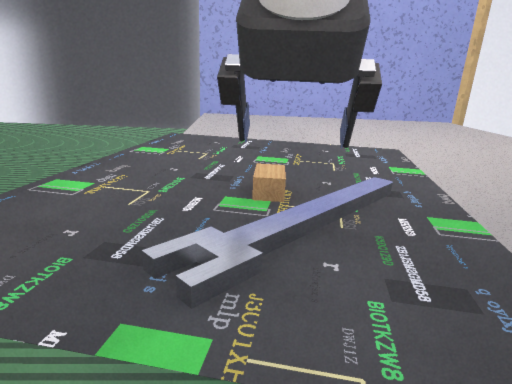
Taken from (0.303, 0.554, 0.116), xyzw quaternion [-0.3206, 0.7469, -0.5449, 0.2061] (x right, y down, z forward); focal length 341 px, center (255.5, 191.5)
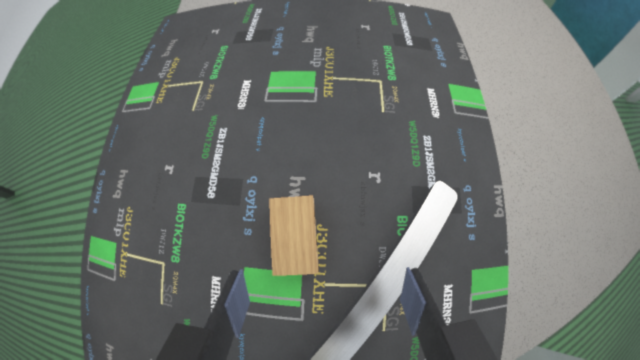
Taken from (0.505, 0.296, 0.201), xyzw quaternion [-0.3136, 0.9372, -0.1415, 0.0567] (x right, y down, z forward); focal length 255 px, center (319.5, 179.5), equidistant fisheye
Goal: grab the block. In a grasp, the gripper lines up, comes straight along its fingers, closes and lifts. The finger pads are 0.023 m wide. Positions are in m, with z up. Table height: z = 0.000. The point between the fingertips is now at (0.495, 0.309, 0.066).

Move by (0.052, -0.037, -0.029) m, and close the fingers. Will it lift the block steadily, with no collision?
No.

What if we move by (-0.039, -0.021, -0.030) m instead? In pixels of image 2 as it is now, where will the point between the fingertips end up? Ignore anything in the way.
(392, 290)

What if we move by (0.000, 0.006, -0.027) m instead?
(319, 290)
